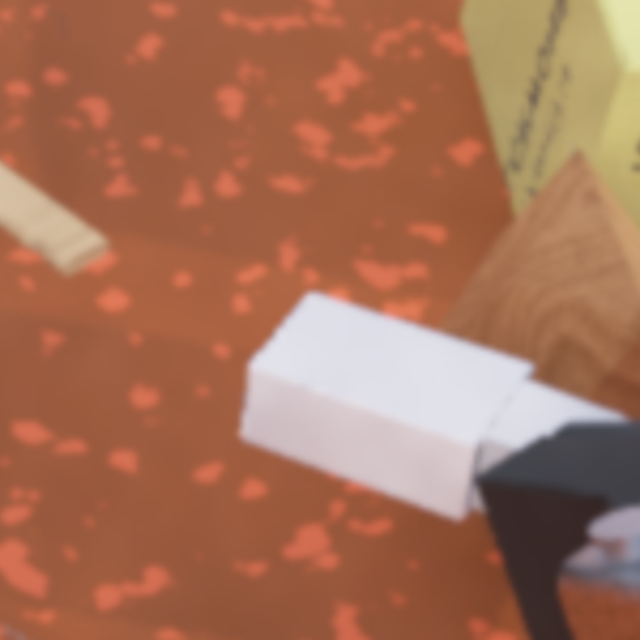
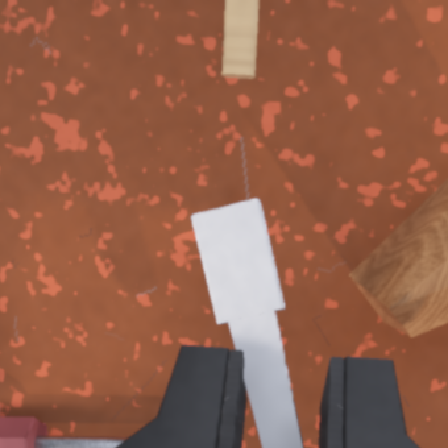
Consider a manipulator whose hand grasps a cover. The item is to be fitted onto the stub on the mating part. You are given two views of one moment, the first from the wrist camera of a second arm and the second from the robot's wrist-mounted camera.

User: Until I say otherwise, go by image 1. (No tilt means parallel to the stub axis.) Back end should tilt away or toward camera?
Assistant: toward
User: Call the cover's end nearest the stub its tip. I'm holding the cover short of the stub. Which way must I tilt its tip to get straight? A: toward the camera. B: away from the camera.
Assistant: B
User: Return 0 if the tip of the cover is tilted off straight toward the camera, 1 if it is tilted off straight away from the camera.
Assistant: 0
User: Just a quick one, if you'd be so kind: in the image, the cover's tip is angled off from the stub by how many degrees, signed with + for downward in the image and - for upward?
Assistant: +16.2°
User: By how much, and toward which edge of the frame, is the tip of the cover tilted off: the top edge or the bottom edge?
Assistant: 16.2° toward the bottom edge
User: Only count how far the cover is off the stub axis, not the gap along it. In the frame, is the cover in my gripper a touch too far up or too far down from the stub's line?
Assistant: up
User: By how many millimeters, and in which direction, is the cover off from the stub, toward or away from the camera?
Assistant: 2.8 mm toward the camera
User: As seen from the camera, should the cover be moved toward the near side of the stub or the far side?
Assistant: far
